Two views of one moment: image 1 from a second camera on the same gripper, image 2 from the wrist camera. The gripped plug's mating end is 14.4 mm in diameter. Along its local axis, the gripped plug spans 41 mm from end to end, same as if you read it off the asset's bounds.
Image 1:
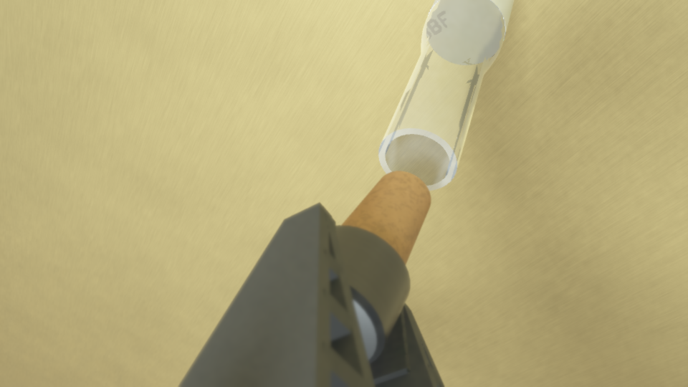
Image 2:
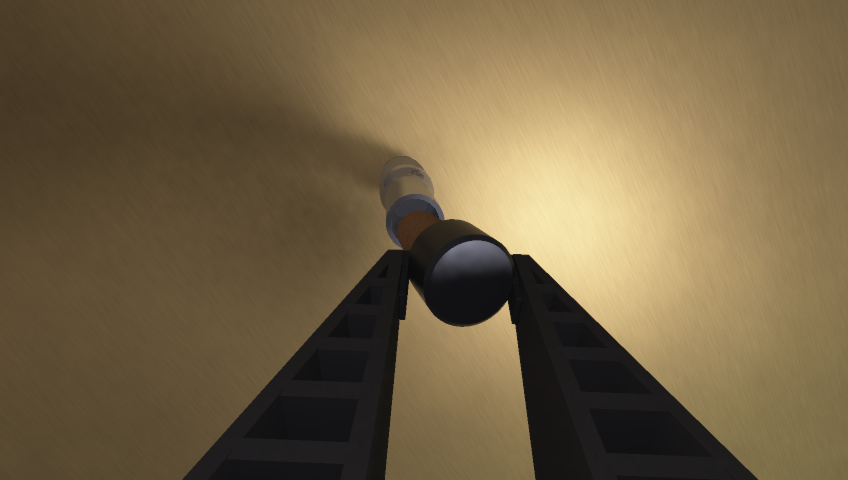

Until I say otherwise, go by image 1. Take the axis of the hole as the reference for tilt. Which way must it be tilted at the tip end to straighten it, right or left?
left
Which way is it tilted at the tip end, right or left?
right
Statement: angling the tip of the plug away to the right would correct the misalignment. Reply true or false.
false
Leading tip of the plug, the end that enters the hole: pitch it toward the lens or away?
Toward the lens
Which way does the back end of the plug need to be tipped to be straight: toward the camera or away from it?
The back end needs to be tipped away from the camera.
